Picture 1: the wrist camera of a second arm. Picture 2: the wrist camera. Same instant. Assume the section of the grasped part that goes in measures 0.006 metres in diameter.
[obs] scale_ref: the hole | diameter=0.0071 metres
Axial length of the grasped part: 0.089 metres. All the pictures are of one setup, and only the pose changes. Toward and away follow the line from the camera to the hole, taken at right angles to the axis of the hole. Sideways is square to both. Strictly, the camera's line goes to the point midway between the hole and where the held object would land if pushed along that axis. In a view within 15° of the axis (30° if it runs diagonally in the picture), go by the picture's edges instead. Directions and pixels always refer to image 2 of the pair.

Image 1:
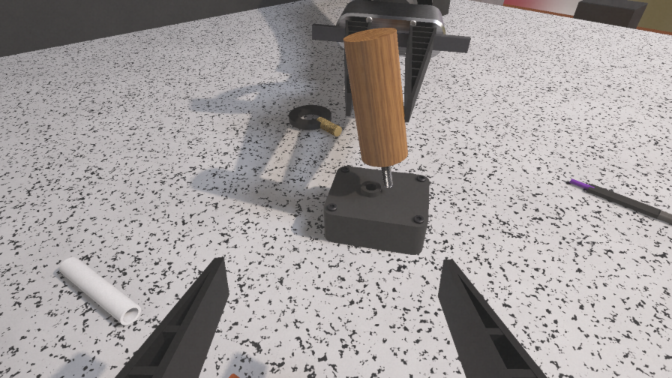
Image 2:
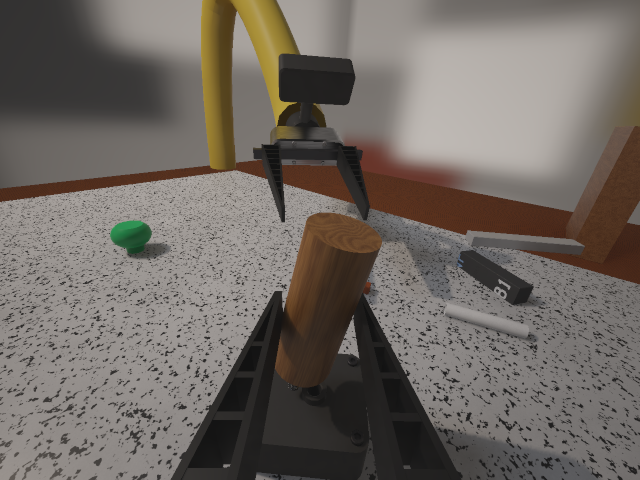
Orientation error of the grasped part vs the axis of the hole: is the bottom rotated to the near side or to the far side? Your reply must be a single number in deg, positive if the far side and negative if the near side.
4
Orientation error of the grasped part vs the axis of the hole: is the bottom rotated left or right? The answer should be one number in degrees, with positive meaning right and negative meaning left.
-10
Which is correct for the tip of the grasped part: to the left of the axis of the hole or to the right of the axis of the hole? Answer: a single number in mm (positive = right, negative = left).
-10
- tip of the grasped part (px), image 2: (293, 385)
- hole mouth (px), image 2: (314, 388)

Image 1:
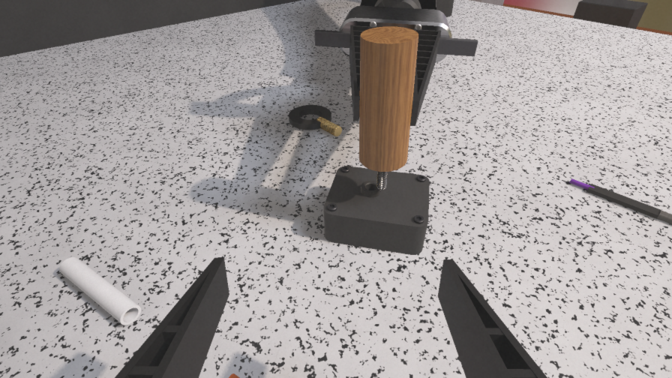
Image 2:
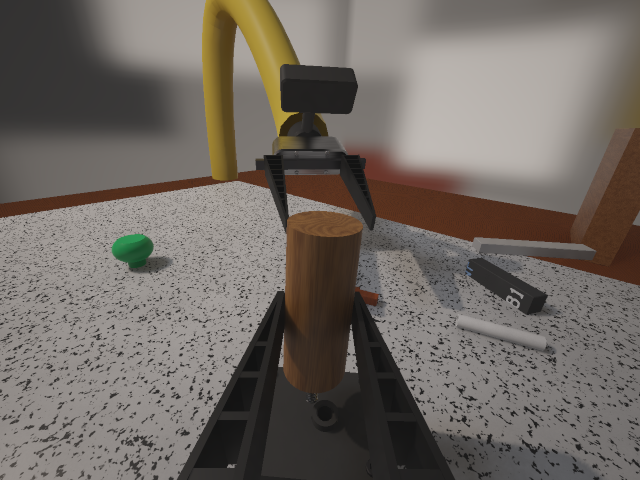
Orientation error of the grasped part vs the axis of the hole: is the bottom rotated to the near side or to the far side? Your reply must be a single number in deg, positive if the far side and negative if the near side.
-1
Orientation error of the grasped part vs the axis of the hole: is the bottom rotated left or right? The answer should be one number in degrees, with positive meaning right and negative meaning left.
-2
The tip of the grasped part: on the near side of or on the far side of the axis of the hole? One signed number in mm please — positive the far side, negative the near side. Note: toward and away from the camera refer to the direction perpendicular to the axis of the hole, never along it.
4
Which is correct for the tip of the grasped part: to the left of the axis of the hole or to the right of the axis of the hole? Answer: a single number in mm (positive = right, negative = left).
-7
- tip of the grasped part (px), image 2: (311, 397)
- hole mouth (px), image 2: (325, 412)

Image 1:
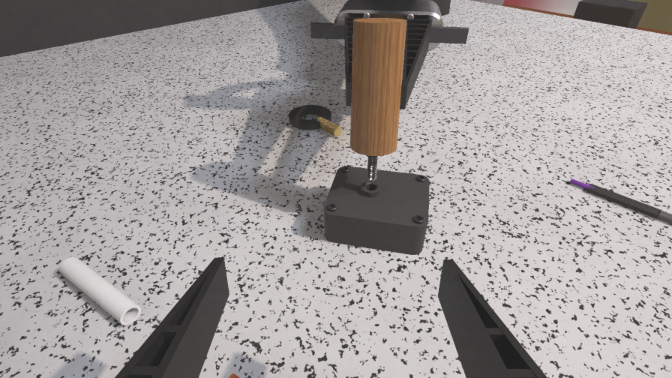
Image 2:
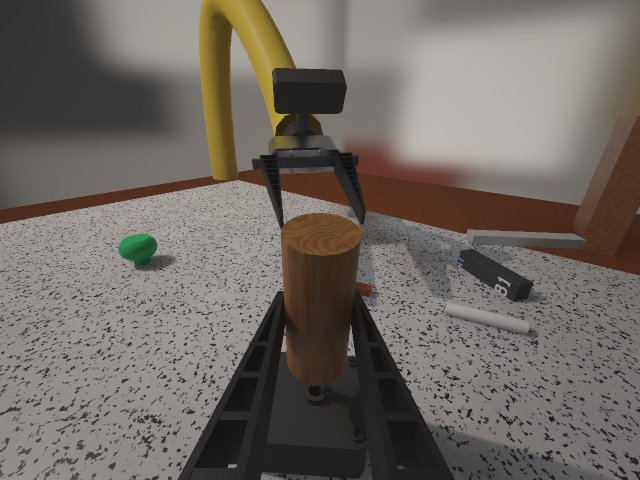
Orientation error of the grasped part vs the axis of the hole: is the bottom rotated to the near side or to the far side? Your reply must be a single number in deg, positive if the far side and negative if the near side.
9
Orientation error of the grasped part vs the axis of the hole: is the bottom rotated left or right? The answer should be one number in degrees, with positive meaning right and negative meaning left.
-1
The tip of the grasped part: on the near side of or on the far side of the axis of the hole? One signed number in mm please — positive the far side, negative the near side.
0
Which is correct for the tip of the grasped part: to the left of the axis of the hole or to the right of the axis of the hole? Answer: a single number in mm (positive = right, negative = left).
0
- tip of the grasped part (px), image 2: (315, 381)
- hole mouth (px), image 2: (315, 389)

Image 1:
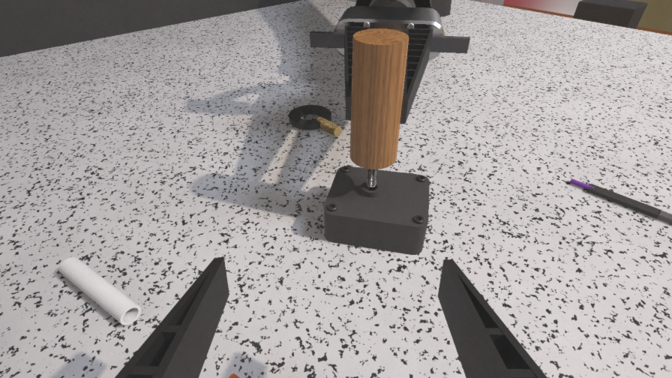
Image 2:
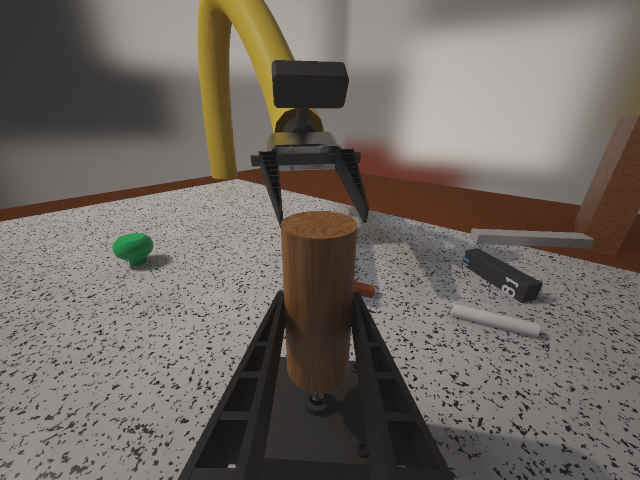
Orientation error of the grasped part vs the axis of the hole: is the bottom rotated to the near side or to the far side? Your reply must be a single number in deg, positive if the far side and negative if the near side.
0
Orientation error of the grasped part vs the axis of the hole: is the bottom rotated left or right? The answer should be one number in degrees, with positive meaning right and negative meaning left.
0
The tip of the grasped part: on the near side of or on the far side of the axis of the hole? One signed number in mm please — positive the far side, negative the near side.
0
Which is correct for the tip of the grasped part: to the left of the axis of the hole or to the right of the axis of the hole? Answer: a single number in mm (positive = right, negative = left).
0
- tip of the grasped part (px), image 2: (317, 395)
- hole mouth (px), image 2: (317, 397)

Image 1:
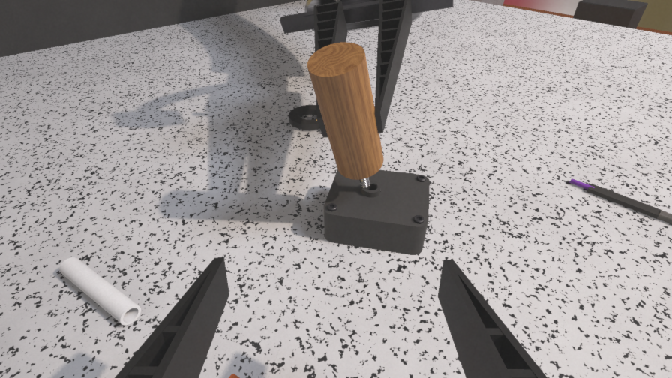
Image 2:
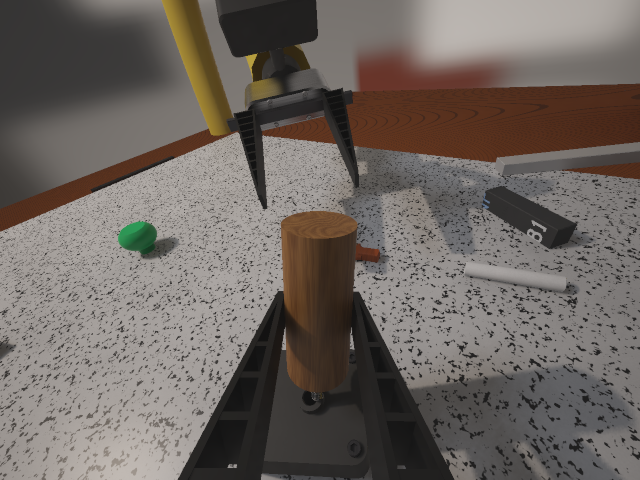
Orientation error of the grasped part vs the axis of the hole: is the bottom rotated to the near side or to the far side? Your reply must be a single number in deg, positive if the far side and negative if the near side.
-9
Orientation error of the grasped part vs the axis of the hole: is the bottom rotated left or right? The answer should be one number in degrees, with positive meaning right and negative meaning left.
-15
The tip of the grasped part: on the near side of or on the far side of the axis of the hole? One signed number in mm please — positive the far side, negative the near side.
-2
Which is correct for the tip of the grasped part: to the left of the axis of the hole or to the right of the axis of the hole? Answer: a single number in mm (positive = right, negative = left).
3
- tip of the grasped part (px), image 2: (317, 395)
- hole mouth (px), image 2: (310, 396)

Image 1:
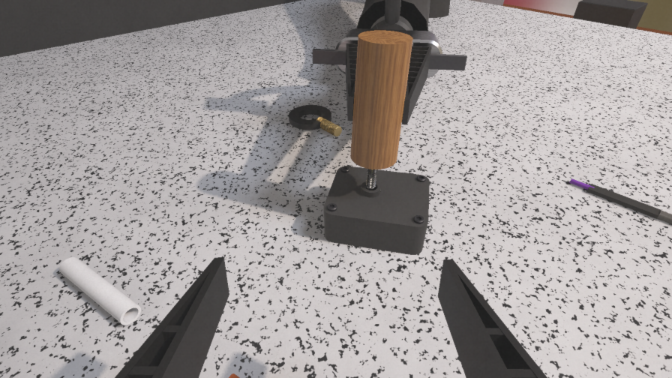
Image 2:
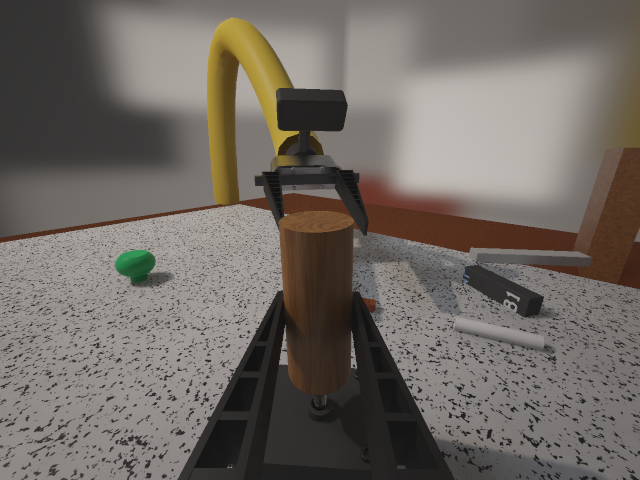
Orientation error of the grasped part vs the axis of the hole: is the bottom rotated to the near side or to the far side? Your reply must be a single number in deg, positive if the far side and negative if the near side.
2
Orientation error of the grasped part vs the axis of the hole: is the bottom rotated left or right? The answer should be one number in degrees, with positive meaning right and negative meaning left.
2
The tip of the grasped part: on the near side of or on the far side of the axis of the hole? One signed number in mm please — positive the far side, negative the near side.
0
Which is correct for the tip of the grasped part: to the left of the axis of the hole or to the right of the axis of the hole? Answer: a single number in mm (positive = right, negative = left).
0
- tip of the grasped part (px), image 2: (320, 402)
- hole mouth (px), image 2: (319, 402)
